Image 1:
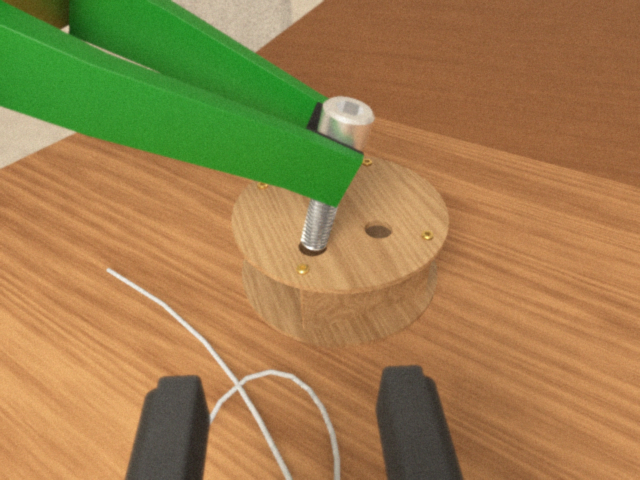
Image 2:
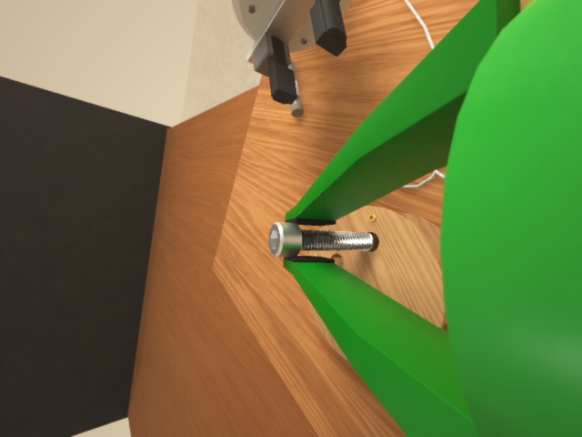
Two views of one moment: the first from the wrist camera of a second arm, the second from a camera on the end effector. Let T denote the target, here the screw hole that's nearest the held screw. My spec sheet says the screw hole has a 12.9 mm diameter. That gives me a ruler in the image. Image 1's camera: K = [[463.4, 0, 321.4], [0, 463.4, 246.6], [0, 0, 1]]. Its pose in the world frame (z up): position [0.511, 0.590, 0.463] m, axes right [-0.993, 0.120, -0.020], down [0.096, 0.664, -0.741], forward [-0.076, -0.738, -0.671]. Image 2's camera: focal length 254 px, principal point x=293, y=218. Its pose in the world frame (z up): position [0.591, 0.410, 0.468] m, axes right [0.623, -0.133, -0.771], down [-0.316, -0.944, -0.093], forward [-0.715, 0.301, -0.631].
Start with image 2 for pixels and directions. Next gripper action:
Tilt the held screw's tail end 13 degrees towards the camera, pivoting on its tip. Then slide it straight in.
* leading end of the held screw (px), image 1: x=313, y=241
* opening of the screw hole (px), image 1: x=313, y=246
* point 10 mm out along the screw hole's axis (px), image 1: x=312, y=229
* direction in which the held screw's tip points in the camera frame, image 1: [-0.21, 0.71, 0.67]
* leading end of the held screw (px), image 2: x=367, y=241
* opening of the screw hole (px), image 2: x=370, y=241
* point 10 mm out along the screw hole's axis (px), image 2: x=360, y=241
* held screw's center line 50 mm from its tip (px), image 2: x=297, y=240
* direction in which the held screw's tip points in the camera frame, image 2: [0.90, 0.06, 0.44]
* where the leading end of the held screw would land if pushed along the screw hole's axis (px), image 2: x=369, y=241
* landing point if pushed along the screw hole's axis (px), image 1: x=313, y=246
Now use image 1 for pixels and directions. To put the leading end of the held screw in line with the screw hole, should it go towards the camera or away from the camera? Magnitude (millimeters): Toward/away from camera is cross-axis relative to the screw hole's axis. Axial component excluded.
0 mm
